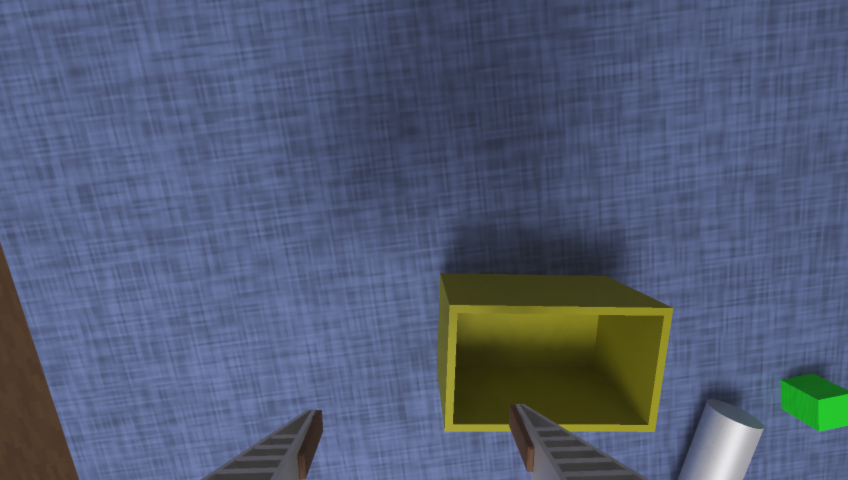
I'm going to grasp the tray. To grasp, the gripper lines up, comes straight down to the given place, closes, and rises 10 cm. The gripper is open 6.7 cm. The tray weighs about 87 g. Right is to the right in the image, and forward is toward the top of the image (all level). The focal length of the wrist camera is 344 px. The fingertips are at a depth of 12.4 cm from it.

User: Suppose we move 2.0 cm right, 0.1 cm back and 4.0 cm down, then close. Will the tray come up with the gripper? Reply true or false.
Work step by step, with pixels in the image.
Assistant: Open fingertips: (387, 362) and (527, 359)
Their height above the table: 6.3 cm
Way in: clear.
Between the pads: nothing. They close 0.4 cm short of it.
Answer: false

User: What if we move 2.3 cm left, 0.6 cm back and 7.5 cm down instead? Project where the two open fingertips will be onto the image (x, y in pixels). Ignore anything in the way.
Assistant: (317, 341) and (434, 338)

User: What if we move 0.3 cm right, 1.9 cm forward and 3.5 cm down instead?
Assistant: (347, 328) and (495, 325)

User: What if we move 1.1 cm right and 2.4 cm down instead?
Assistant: (364, 381) and (519, 377)

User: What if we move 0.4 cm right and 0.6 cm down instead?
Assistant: (337, 409) and (515, 404)

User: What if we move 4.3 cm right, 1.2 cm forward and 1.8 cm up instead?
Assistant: (447, 423) and (663, 417)

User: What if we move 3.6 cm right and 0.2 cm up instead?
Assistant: (423, 420) and (609, 415)

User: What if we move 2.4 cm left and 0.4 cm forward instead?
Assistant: (254, 411) and (443, 406)
